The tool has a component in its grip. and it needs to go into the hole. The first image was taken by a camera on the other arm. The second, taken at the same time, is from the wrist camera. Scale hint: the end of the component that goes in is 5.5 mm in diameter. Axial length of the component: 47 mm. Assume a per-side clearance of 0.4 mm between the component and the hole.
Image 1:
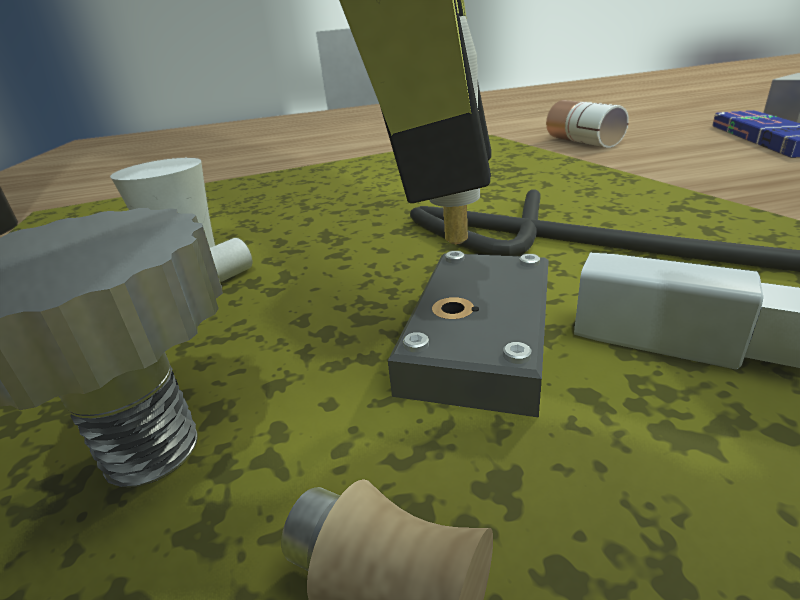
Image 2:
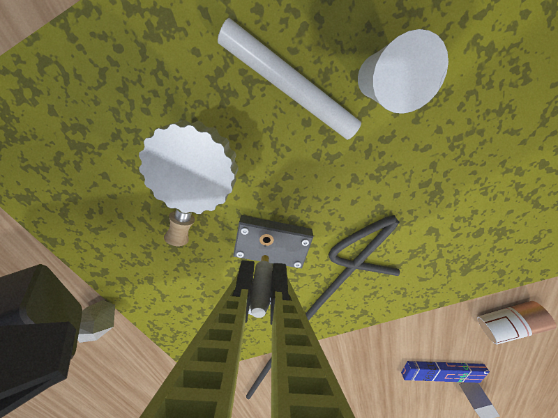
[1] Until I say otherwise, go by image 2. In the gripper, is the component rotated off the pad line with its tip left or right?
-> Right
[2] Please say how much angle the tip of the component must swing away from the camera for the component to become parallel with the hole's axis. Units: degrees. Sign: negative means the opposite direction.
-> -1
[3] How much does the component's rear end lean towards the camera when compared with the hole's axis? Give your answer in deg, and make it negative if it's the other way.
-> 1
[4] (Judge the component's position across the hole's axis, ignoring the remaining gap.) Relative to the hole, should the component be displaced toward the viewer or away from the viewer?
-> Toward the viewer
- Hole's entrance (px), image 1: [452, 307]
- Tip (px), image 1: [456, 240]
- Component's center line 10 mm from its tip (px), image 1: [454, 201]
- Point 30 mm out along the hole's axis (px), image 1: [449, 197]
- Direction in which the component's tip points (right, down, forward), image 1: [0.11, 0.85, 0.51]
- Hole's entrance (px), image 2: [266, 239]
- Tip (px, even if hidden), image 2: [265, 257]
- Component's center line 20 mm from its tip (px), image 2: [262, 277]
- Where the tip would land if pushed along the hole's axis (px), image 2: [266, 241]
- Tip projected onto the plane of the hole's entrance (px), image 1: [458, 307]
